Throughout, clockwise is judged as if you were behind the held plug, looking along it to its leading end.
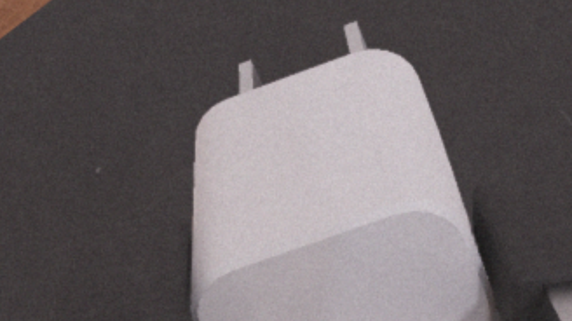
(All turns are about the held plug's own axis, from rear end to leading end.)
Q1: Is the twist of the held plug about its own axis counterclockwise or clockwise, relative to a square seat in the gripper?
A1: counterclockwise
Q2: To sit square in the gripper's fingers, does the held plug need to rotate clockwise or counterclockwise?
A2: clockwise
